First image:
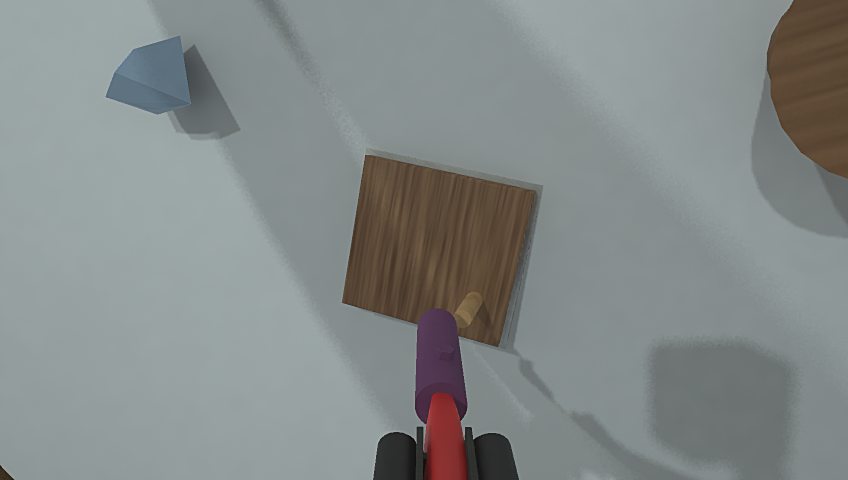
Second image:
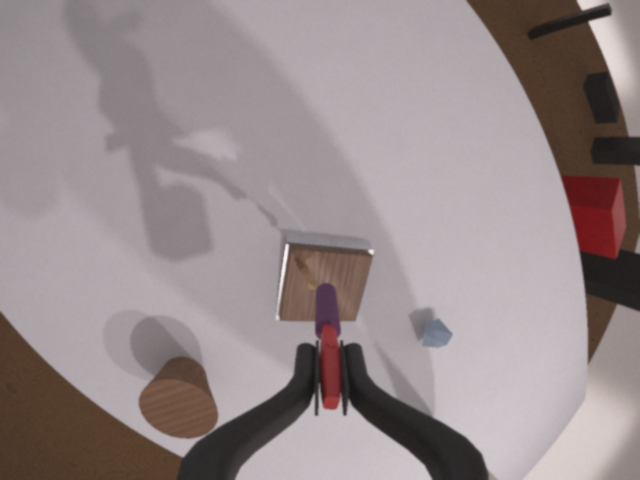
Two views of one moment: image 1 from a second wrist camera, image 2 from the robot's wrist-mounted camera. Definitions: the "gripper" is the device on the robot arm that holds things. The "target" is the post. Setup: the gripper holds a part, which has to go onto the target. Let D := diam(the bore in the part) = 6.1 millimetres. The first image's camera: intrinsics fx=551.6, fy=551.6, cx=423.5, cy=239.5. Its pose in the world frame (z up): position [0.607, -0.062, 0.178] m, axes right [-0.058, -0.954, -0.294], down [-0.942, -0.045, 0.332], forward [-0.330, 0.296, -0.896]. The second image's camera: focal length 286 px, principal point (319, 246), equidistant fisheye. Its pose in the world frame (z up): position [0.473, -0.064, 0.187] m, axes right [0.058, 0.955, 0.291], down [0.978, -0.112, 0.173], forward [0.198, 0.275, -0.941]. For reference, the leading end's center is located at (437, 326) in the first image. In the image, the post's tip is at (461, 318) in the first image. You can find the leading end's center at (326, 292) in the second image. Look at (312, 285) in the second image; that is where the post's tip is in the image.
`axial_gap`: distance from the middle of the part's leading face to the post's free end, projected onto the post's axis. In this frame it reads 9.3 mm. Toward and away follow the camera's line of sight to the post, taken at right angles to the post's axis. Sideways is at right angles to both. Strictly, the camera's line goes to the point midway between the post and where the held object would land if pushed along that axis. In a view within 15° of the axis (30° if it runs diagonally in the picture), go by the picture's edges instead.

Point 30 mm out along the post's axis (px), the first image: (437, 356)
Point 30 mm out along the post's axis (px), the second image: (327, 312)
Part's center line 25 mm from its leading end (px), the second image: (327, 313)
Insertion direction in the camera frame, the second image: [-0.27, -0.33, 0.91]
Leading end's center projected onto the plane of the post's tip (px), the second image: (321, 284)
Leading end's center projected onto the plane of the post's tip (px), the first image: (444, 316)
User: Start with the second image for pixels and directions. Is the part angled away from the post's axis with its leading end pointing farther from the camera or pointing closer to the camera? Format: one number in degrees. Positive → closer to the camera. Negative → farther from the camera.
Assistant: -11
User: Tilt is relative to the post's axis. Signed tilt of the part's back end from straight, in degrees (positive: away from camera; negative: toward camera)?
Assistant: -11°
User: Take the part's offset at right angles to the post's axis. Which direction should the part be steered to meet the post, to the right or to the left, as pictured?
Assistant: It should be steered to the left.
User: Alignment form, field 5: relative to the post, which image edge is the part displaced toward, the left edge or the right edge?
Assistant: Right edge
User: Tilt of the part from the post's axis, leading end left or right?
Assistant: Right
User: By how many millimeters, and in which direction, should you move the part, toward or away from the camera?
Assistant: 2.6 mm toward the camera
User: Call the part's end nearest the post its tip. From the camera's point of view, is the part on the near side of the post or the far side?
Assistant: The far side.
